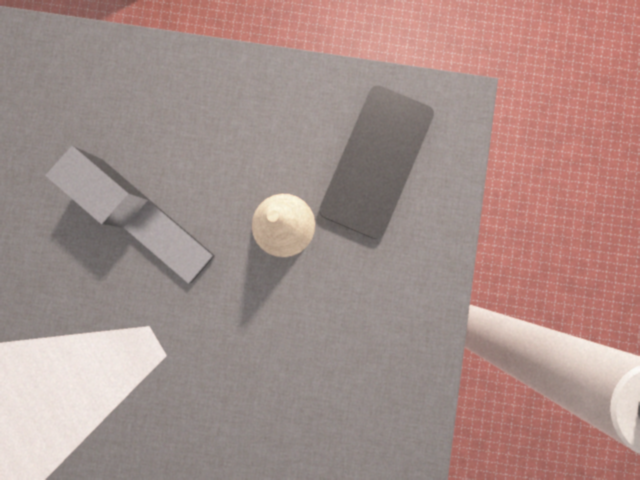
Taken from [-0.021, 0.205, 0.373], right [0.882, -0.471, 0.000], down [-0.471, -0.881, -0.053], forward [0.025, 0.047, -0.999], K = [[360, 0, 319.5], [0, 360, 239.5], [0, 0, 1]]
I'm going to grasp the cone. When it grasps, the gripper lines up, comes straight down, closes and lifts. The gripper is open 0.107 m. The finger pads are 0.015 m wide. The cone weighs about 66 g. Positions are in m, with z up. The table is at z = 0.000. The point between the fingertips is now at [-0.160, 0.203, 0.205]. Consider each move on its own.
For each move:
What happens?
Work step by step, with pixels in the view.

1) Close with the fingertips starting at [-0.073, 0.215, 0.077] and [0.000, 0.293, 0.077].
Open fingertips: [257, 278] and [291, 153]
Their height above the table: 0.077 m
Way in: clear.
The fingers overlap it by 0.006 m from their tips.
Width at the pads: 0.013 m
Once gripped, the pads press on it about 20° from head-on.
Weight: about 66 g
Center of mass: [280, 223], 0.000 m horizontally from the middle of where it's gripped
The pads can hold that.
Answer: It's held firmly, and lifts cleanly.

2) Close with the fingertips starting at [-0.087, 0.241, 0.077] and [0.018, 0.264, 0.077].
Open fingertips: [228, 257] and [327, 175]
Their height above the table: 0.077 m
Way in: clear.
The fingers overlap it by 0.007 m from their tips.
Width at the pads: 0.014 m
Once gripped, the pads press on it about 20° from head-on.
Weight: about 66 g
Center of mass: [280, 223], 0.000 m horizontally from the middle of where it's gripped
The pads can hold that.
Answer: It's held firmly, and lifts cleanly.

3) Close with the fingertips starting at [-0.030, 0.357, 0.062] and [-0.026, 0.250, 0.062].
Open fingertips: [229, 112] and [289, 216]
Their height above the table: 0.062 m
Way in: a finger hits the cone at [280, 219].
Answer: A finger hits the cone on the way in.
